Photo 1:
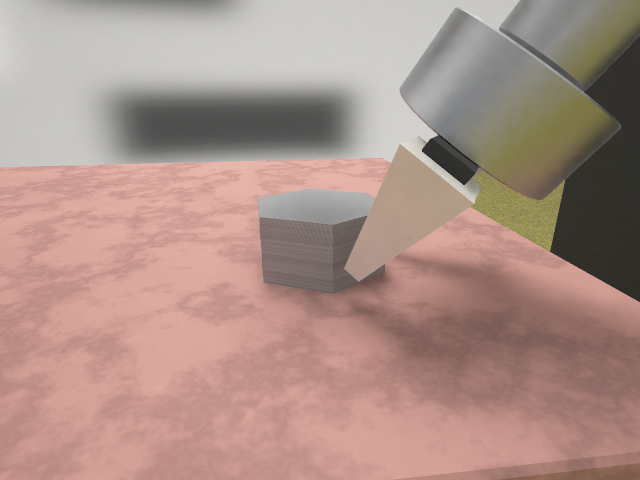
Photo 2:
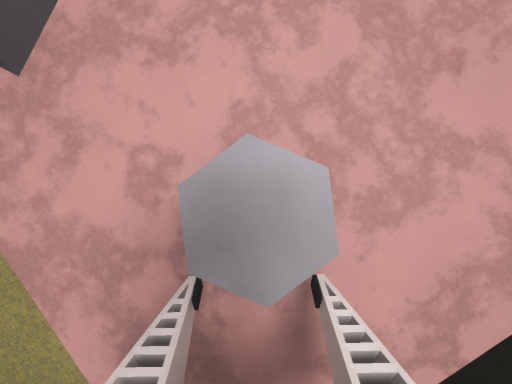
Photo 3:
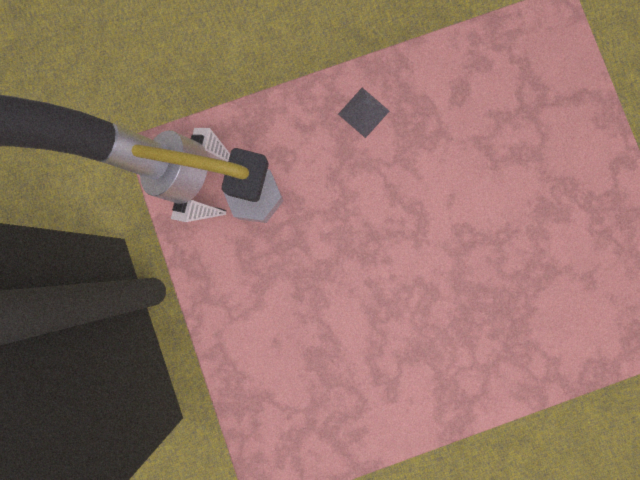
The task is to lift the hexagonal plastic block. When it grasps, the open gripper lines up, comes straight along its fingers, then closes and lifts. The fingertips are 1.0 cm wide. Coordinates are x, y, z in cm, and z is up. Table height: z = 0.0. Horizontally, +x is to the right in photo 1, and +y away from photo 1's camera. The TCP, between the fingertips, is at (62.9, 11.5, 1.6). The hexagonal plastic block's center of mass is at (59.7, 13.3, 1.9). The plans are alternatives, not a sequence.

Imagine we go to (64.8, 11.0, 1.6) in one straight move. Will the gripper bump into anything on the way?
No.

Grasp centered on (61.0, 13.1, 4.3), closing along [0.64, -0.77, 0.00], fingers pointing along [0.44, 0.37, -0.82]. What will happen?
The fingers miss it, and close on air.

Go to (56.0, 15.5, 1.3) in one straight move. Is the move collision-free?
No

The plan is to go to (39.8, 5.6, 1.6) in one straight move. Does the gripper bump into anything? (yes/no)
yes

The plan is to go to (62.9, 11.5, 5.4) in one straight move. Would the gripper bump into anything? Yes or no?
No
